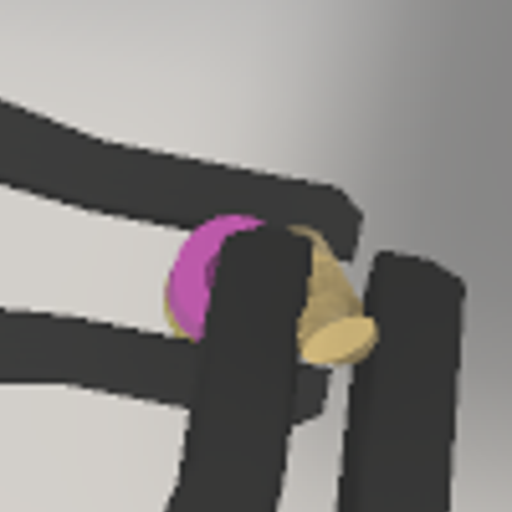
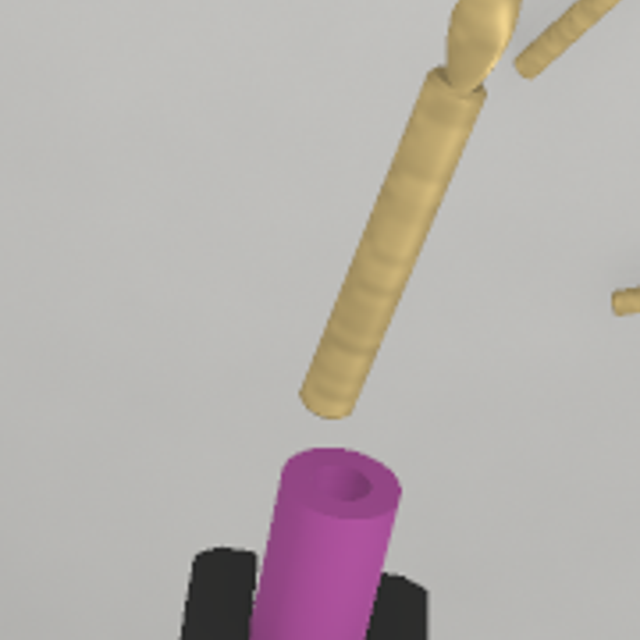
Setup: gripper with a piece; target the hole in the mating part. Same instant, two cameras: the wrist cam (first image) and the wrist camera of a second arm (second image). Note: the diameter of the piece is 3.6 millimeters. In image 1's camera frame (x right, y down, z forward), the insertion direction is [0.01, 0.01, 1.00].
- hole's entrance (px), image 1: (234, 276)
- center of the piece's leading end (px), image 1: (299, 255)
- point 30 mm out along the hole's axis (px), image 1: (264, 238)
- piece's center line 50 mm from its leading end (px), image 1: (337, 337)
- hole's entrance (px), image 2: (341, 482)
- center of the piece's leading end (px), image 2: (324, 405)
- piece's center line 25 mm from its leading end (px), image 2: (473, 45)
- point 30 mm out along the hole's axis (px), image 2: (445, 28)
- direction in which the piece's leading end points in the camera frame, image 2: [-0.25, 0.70, 0.67]
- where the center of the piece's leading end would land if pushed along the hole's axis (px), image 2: (315, 446)
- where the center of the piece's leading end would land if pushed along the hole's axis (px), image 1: (295, 259)
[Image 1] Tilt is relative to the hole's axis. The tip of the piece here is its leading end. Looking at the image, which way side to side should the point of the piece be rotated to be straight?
Left
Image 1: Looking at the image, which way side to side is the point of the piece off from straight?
Right
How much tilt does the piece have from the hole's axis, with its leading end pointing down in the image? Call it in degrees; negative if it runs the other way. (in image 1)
-8
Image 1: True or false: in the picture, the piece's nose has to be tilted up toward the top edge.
False
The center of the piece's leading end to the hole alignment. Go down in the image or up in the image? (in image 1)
down
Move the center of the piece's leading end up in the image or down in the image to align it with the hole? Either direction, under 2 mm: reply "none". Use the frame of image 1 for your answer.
none
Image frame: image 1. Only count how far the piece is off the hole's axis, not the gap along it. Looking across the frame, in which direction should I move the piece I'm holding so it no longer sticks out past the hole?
To the left.
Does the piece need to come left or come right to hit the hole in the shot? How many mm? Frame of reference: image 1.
Left, 3.8 mm
